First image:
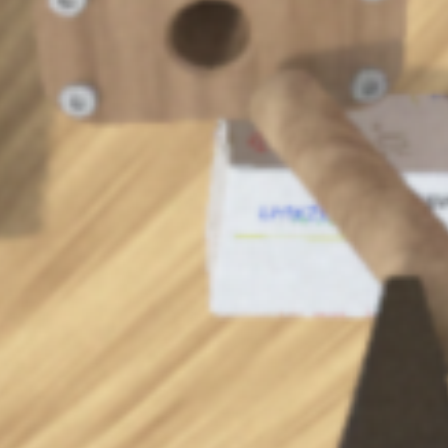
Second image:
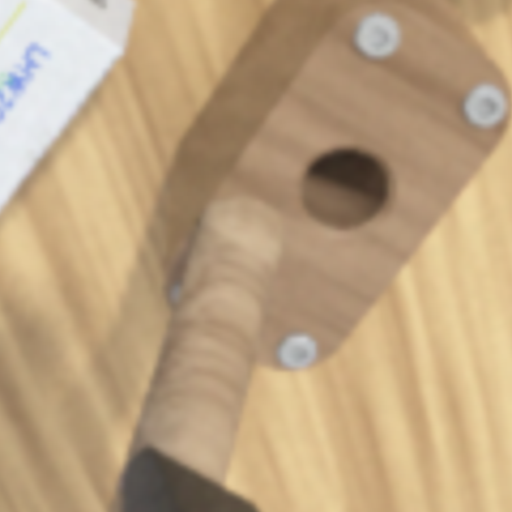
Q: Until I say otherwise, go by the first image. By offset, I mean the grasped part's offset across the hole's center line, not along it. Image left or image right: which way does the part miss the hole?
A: Image right
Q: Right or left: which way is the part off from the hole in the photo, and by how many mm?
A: Right, 9 mm
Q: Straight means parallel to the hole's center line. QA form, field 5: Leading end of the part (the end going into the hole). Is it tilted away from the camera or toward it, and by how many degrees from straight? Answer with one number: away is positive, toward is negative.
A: -4°
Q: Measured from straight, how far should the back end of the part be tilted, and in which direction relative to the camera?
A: 4°, toward the camera
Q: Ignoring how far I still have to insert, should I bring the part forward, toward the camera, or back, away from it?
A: I should bring it forward.
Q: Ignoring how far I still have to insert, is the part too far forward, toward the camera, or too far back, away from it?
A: It's too far back.
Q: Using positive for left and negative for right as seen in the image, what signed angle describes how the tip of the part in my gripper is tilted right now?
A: 20°
